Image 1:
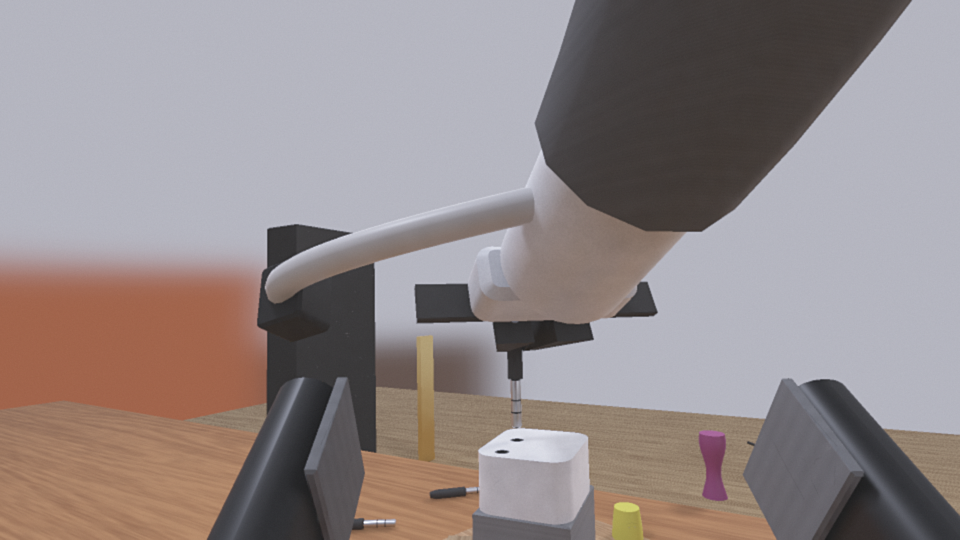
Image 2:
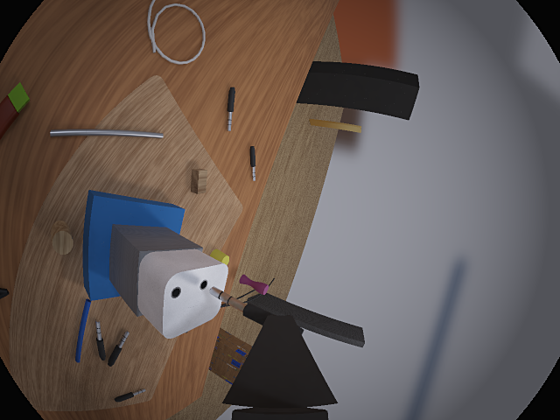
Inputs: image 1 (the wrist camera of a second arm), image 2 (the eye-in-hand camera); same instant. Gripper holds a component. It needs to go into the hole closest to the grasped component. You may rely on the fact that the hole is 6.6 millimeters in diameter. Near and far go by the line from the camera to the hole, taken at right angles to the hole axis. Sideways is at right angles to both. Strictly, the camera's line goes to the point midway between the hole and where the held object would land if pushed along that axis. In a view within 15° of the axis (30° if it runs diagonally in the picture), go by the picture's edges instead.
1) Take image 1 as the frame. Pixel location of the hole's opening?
x=517, y=440
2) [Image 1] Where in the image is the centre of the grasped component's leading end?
x=516, y=427
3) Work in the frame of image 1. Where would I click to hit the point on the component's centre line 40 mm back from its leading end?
x=515, y=362
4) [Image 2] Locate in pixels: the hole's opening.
x=203, y=284
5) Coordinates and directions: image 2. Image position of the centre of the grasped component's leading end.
x=211, y=289
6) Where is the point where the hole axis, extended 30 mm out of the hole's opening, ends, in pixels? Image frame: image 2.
x=237, y=304
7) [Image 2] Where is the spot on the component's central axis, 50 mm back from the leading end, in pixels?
x=274, y=322
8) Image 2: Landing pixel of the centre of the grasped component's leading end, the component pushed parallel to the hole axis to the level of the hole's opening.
x=203, y=284
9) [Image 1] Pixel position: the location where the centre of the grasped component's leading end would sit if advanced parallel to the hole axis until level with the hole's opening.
x=517, y=440
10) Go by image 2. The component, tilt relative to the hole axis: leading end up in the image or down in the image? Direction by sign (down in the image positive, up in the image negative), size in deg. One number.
0.1
